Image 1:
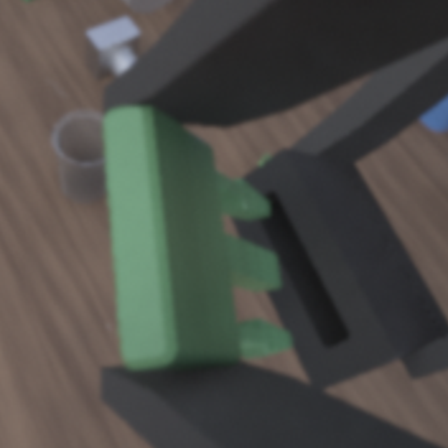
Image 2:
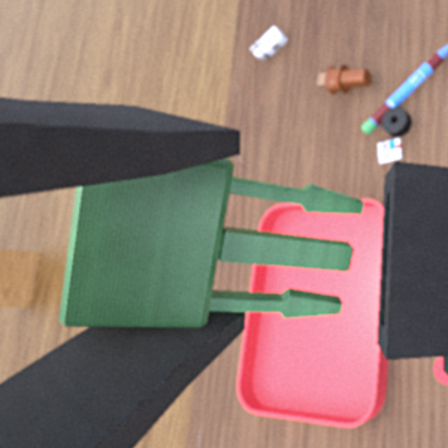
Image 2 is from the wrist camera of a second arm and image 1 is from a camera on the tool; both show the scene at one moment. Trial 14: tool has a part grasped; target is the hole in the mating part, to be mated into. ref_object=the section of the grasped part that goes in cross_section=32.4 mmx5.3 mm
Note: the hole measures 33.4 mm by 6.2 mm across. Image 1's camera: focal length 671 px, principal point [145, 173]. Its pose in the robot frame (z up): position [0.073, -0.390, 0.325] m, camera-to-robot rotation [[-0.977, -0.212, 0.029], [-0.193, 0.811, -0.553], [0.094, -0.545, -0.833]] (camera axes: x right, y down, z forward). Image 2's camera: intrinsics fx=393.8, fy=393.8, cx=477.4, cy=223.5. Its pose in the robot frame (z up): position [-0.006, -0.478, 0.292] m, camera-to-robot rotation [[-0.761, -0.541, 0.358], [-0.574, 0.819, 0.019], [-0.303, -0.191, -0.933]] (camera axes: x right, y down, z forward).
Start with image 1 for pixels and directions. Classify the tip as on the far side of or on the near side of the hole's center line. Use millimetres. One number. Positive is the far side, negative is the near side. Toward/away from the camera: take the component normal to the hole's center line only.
2.6

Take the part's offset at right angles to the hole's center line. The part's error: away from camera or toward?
Away from the camera.

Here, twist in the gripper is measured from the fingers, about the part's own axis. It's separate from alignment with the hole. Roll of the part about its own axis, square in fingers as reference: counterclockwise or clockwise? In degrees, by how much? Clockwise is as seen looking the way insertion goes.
12° counterclockwise

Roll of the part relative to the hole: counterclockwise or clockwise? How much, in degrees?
16° clockwise

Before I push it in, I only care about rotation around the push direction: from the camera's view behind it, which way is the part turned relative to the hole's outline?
Clockwise

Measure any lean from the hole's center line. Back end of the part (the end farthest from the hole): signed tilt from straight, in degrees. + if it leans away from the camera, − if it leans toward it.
-9°

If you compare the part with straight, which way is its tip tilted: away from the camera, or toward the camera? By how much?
Away from the camera, 9 degrees

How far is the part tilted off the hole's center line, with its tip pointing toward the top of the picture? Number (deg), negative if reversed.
-9

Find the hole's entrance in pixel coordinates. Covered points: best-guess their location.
[298, 266]

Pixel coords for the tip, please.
[267, 273]

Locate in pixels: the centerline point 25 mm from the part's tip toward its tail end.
[212, 254]

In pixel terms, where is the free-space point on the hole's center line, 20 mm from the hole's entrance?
[247, 269]

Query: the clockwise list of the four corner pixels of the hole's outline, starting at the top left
[251, 203], [273, 188], [352, 337], [325, 350]

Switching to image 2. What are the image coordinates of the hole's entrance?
[385, 258]

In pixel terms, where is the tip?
[350, 256]

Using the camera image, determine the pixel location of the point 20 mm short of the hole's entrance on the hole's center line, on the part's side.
[298, 256]

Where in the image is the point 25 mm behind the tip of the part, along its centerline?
[234, 244]

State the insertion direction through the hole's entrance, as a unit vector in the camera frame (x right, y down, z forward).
[0.93, 0.06, 0.35]

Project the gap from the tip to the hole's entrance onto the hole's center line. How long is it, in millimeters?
8.4 mm

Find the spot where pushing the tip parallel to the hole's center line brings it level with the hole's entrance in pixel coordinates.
[383, 257]

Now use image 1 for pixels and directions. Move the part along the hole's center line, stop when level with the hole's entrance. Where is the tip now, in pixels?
[287, 272]
